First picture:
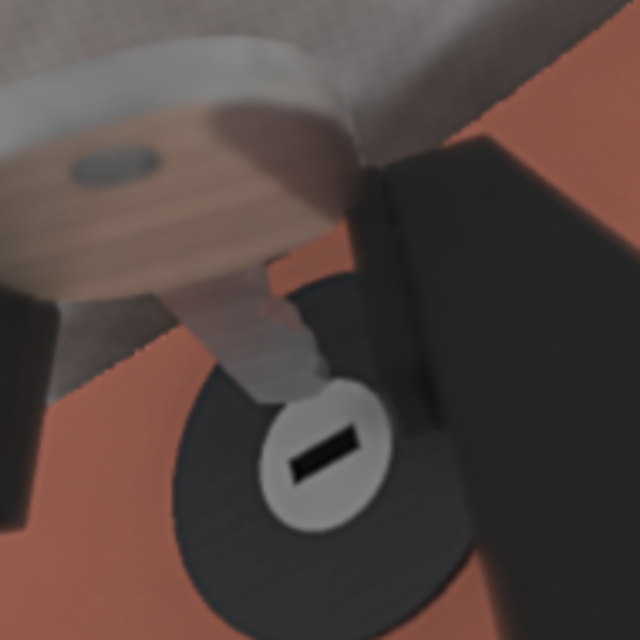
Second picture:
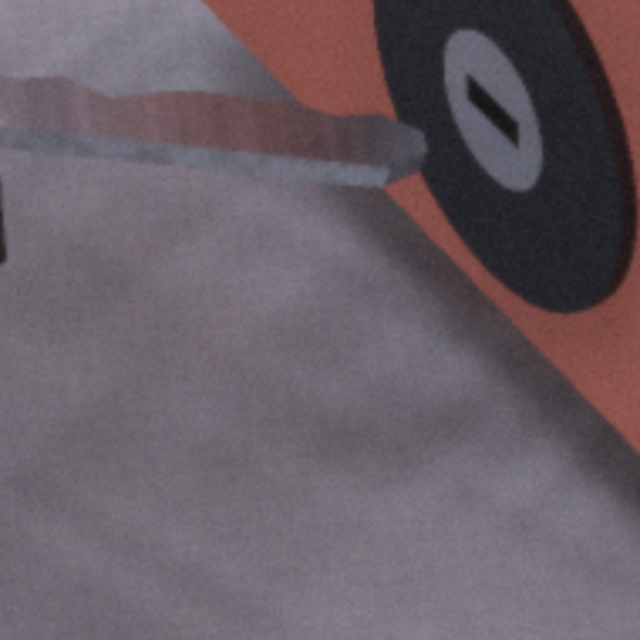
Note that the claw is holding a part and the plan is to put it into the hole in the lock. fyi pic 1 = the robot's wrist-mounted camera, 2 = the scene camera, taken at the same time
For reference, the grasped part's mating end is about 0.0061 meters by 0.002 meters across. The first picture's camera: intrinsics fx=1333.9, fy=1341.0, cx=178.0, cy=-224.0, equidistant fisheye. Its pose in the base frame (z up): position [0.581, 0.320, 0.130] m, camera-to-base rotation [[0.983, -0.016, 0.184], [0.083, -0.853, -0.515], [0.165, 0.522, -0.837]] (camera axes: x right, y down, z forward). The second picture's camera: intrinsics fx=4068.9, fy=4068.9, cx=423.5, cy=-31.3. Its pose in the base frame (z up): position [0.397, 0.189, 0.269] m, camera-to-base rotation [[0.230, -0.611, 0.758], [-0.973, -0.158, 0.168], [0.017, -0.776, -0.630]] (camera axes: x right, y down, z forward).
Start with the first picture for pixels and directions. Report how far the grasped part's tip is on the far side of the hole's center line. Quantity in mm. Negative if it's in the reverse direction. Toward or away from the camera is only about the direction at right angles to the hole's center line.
+1.0
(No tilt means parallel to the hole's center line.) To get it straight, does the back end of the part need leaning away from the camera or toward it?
Away from the camera
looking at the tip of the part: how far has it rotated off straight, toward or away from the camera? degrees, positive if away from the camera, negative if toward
+27.7°
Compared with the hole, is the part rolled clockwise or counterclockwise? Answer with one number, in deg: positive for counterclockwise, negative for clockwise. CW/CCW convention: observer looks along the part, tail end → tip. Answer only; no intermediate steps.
-6.8
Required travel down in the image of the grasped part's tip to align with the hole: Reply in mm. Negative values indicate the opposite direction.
+4.0
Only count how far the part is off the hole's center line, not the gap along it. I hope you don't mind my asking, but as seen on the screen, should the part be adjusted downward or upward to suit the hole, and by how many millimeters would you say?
Downward, 4.0 mm
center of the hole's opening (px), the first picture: [324, 454]
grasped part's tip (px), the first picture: [301, 387]
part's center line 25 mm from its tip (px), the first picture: [228, 292]
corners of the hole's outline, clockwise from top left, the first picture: [287, 460], [354, 421], [362, 448], [294, 486]
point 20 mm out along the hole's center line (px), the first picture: [143, 378]
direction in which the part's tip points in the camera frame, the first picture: [0.25, 0.62, 0.75]
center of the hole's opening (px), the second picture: [492, 110]
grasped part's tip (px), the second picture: [421, 151]
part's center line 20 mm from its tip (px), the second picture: [146, 121]
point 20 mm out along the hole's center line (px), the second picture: [249, 214]
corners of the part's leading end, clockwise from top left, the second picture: [423, 132], [427, 150], [419, 170], [415, 152]
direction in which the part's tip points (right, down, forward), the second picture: [0.95, 0.12, 0.30]
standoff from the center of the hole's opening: 4.4 mm
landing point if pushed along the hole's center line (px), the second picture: [473, 129]
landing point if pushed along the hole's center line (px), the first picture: [336, 403]
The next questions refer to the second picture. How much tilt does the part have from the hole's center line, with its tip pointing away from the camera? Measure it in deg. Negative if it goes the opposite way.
-5.1
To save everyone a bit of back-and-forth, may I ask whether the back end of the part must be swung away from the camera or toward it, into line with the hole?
Toward
